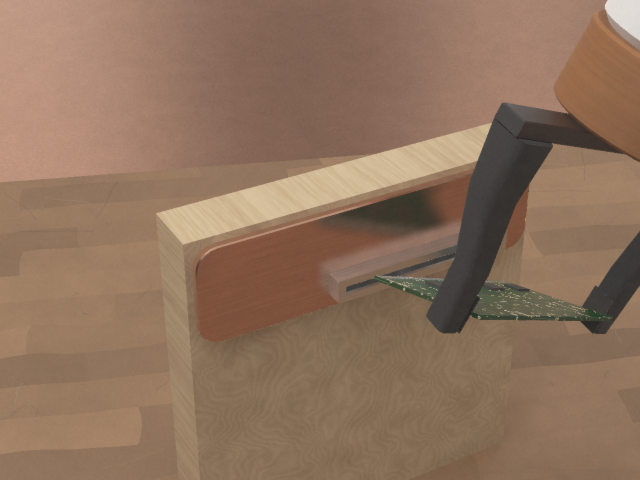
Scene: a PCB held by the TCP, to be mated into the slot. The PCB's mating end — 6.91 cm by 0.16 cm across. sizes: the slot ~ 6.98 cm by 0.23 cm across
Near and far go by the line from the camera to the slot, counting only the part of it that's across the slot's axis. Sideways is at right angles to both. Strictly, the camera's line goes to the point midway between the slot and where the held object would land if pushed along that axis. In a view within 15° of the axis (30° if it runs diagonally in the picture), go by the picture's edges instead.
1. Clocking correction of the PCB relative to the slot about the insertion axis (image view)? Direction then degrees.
CCW 22 deg
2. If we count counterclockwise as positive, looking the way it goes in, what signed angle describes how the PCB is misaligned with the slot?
-22°
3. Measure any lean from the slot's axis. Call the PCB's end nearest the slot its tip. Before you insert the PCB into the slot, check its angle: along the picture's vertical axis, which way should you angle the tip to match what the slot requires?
Up
